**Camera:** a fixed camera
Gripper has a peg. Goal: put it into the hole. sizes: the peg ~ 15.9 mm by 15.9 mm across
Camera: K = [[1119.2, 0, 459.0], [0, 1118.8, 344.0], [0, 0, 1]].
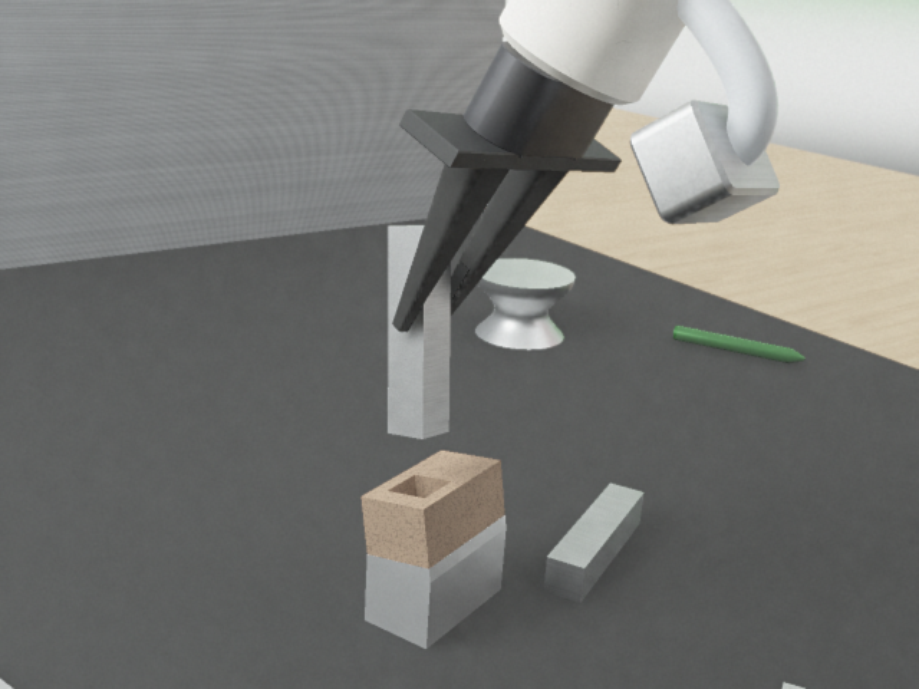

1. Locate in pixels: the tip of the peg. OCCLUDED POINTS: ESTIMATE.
(418, 432)
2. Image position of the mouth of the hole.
(419, 486)
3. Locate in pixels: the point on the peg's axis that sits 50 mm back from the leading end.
(419, 295)
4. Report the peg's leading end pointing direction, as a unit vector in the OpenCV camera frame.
[-0.01, 0.99, 0.14]
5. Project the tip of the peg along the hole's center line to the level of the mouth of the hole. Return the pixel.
(423, 484)
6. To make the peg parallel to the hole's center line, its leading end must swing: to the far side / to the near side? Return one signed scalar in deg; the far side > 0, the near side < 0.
6
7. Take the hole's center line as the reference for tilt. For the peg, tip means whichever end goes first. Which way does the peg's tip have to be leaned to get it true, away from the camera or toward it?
Away
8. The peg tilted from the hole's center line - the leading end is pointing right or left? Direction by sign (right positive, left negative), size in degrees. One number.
-6
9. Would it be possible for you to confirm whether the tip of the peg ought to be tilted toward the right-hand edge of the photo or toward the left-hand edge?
It ought to be tilted toward the right-hand edge.
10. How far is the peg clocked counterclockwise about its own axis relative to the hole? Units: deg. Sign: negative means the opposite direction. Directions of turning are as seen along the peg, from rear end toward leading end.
-1
